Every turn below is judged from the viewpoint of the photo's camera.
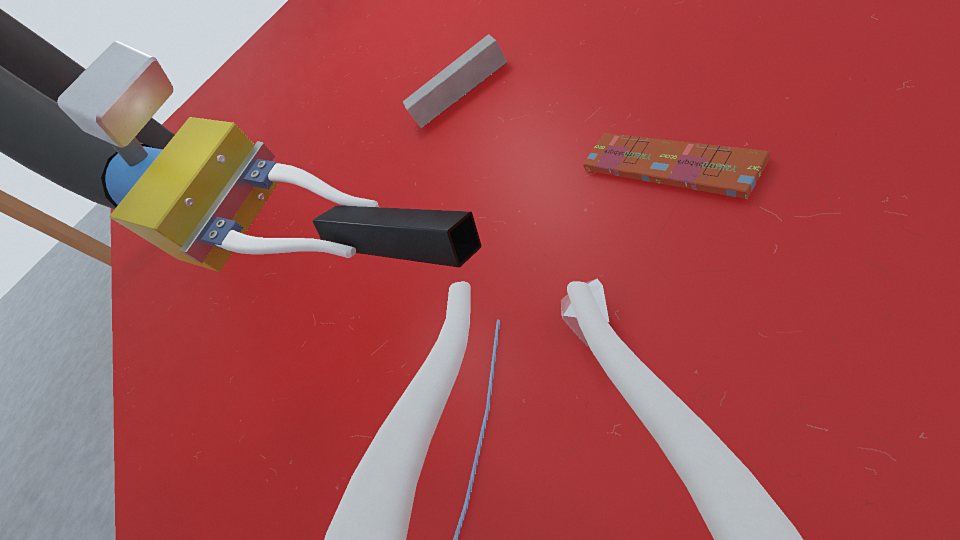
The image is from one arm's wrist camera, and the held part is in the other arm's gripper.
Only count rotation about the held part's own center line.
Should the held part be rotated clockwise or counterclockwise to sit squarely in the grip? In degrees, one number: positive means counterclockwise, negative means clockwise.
+26.1
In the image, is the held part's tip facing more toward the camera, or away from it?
toward
